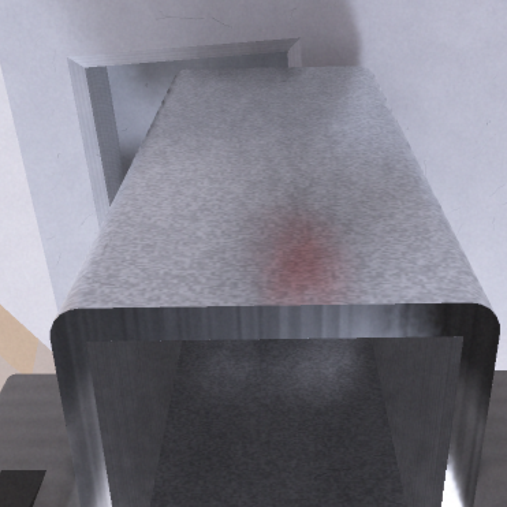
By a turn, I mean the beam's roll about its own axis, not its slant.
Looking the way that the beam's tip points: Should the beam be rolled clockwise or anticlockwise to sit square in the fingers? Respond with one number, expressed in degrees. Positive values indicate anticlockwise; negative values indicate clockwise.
0

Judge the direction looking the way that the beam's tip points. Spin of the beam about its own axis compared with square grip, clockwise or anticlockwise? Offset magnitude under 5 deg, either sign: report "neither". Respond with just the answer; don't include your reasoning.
neither
